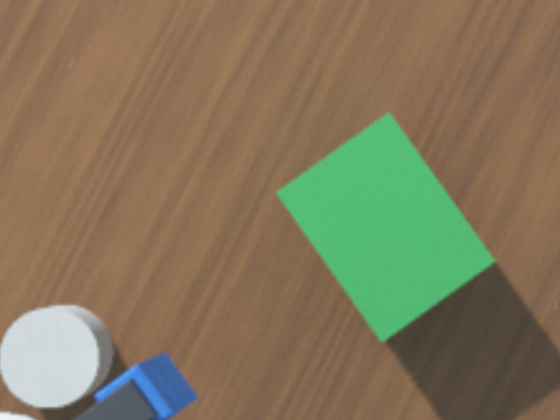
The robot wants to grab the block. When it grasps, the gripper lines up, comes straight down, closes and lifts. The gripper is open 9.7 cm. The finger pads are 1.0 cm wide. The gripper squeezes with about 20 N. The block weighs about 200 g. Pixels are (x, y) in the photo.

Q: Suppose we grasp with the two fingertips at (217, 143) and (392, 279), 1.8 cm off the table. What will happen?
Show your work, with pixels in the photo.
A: Way in: a finger hits the block at (399, 276).
Answer: A finger hits the block on the way in.
